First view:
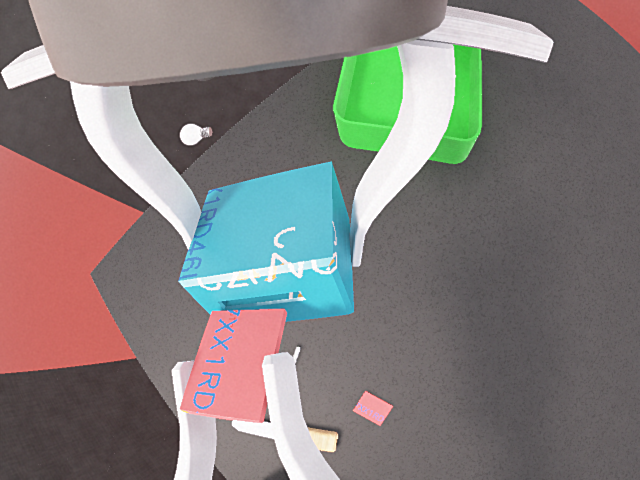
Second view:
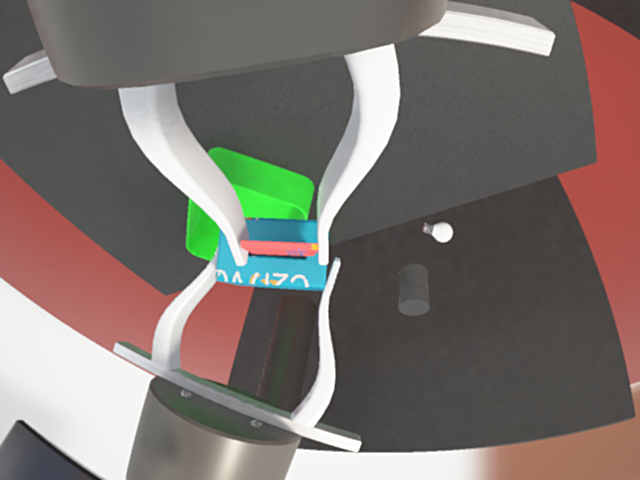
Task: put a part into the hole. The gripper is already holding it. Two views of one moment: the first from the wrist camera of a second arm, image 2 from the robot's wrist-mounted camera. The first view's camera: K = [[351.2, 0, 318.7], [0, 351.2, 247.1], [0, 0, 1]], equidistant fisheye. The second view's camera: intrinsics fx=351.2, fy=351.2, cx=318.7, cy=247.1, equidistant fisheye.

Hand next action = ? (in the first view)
Tilt the part's rear end 7 degrees right, pivoting on its leading end. Shift the part 3 mm right and 2 mm to the near side. Then push it straight in.

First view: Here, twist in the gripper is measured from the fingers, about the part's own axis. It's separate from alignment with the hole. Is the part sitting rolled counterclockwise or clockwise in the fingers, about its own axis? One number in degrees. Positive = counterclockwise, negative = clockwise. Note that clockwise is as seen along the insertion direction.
-3
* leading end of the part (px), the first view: (247, 311)
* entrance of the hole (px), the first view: (260, 301)
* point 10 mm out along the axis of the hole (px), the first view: (256, 331)
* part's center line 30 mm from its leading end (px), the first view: (220, 409)
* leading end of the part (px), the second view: (282, 252)
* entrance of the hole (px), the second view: (274, 253)
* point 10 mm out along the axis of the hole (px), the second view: (271, 249)
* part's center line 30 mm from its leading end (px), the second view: (280, 246)
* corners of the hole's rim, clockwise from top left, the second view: (245, 247), (306, 250), (305, 258), (244, 255)
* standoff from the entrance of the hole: 3 mm
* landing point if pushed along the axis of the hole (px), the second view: (283, 253)
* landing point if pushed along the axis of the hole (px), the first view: (249, 302)

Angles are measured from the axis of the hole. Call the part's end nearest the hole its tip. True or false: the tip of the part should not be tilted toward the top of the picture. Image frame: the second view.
True

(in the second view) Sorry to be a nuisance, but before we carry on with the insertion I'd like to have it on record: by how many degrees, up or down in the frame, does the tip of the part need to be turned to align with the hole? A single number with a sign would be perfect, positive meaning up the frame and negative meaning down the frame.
-4°
